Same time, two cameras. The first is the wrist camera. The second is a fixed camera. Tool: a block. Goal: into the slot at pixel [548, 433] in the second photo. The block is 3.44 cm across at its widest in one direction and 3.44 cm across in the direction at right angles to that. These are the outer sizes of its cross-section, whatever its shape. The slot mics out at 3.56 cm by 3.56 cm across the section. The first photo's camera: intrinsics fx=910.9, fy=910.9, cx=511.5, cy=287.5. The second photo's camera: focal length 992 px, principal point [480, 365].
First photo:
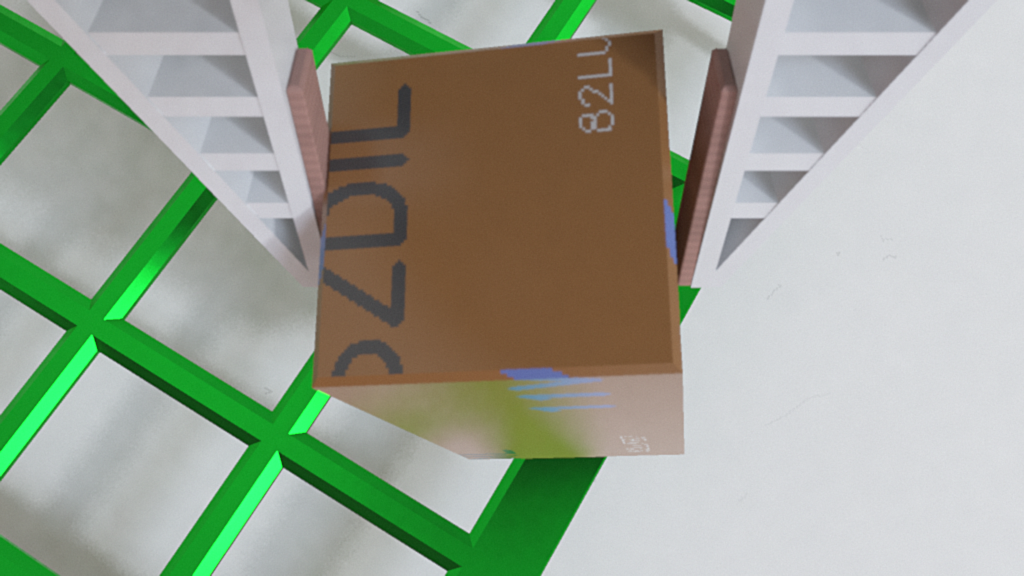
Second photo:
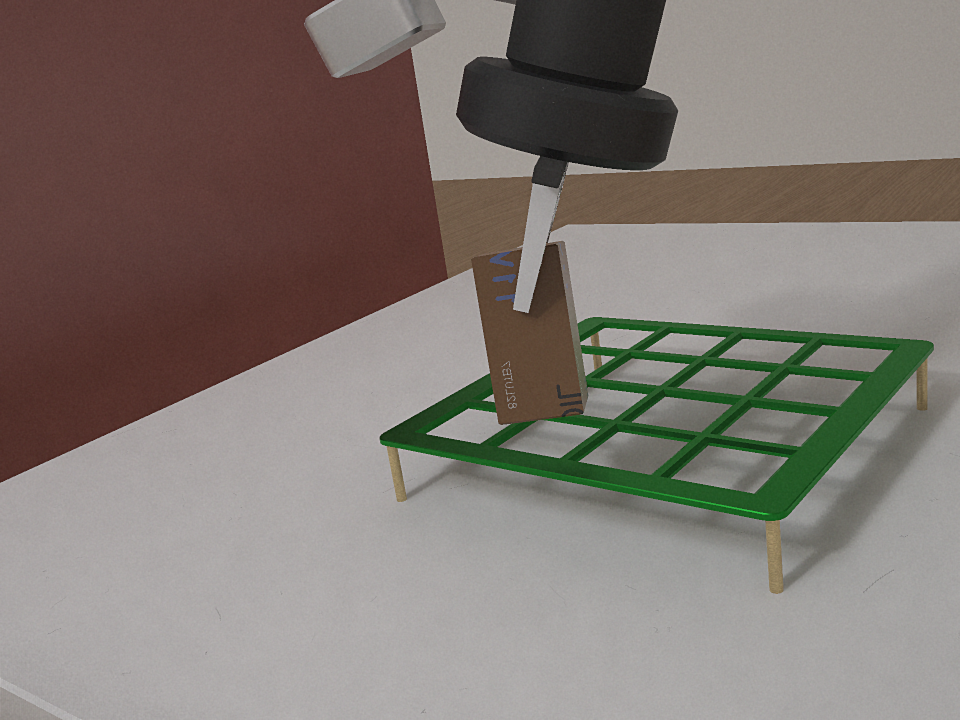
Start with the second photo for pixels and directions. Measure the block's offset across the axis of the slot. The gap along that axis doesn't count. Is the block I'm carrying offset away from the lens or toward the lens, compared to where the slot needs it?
It's offset toward the lens.
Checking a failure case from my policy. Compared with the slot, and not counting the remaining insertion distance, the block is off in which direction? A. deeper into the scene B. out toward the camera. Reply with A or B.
B
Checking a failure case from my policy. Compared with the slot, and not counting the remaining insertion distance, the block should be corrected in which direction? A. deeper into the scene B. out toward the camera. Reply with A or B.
A
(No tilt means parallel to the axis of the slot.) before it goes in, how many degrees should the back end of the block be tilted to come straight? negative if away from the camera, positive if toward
+11°
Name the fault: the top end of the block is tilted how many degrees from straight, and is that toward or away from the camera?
11 degrees away from the camera
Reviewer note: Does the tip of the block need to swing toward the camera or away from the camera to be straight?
The tip needs to swing 11° away from the camera.
